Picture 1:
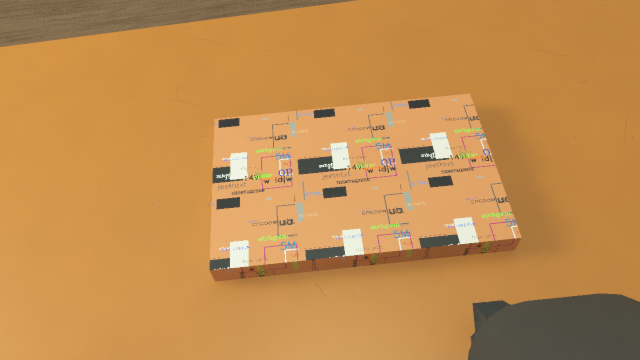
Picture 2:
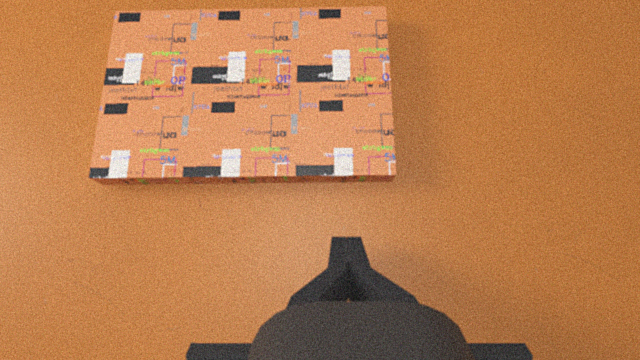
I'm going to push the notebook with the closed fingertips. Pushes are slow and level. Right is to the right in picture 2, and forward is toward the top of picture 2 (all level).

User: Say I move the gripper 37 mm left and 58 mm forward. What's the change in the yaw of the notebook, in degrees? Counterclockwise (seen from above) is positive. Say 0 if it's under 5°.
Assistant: 0

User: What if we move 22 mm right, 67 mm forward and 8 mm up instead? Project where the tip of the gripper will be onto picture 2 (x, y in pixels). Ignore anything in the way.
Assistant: (388, 114)

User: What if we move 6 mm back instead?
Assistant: (346, 267)
